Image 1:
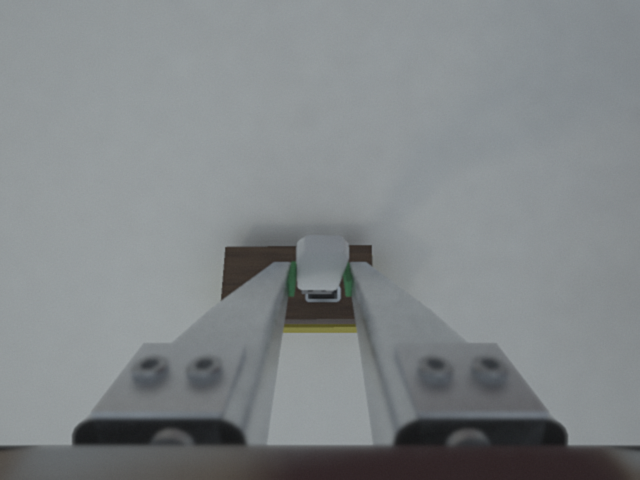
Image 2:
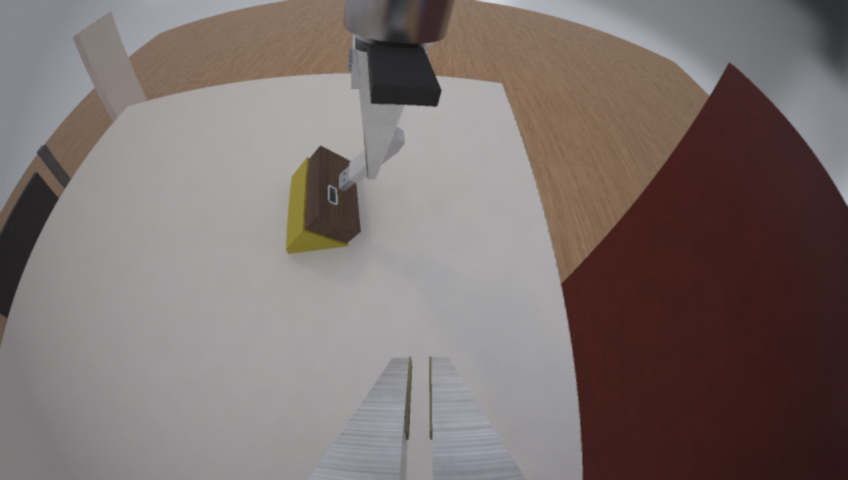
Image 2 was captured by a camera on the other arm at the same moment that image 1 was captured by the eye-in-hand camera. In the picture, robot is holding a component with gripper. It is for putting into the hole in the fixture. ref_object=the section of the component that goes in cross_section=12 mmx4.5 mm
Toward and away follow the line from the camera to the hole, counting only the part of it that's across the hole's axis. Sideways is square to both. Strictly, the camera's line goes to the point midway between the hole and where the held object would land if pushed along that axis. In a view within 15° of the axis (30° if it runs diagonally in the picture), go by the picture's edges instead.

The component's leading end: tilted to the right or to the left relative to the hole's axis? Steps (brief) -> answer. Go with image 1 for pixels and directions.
Leading end at (316,288)
50 mm back along its center line: (323,246)
If it were straight, that would be at (307,251)
The difference has a component of 16.2 px to the right
At about 3.58 px/mm, that's 16.2 / 3.58 = 4.5 mm
Its rear end leans asin(4.5 / 50) = 5° that way, so its leading end points to the left
Answer: left
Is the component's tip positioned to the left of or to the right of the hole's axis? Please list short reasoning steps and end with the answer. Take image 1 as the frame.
Leading end at (316,288), hole at (322,293)
Gap along the axis ≈ 10.2 mm
Pushed straight in, it lands at (317,293)
Its miss has a component of 5.0 px to the left
Scale that way ≈ 2.37 px/mm
Offset = 5.0 / 2.37 = 2.1 mm
Answer: left
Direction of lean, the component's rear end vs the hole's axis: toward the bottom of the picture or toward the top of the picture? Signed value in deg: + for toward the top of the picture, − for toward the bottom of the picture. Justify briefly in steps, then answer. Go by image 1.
Leading end at (316,288)
50 mm back along its center line: (323,246)
If it were straight, that would be at (307,251)
The difference has a component of 4.3 px toward the top of the picture
At about 3.42 px/mm, that's 4.3 / 3.42 = 1.3 mm
Its rear end leans asin(1.3 / 50) = 1° that way, so its leading end points toward the bottom of the picture
Answer: 1
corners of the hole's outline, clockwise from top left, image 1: (308,287), (337,287), (337,299), (308,299)
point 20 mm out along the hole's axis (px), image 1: (320,282)
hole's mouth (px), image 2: (332,194)
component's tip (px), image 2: (341,183)
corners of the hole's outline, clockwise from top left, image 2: (329,186), (335,189), (336,203), (329,200)
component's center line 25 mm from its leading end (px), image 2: (367,161)
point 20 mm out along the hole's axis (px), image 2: (351,176)
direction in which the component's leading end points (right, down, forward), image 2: [-0.75, 0.40, 0.52]
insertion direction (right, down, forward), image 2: [-0.72, 0.48, 0.50]
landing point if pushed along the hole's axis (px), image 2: (332,192)
